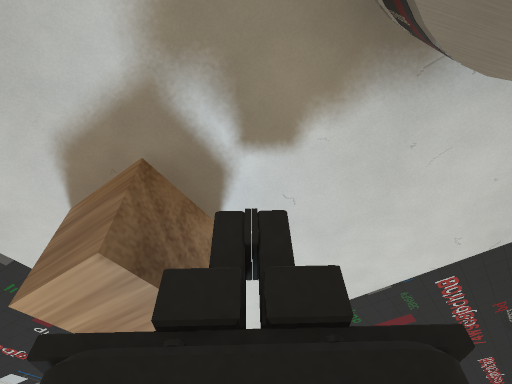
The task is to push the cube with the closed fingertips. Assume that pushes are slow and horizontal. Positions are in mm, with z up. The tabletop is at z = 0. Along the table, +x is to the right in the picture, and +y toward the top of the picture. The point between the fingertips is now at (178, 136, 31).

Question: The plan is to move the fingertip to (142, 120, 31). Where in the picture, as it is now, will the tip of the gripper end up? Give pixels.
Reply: (159, 256)

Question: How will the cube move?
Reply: It slides along with almost no turn.

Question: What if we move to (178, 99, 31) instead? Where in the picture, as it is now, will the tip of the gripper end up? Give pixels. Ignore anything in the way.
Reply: (251, 284)

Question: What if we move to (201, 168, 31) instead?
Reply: (325, 152)

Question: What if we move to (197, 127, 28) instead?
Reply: (299, 236)

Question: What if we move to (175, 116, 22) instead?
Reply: (244, 243)

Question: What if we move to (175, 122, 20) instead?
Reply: (244, 230)
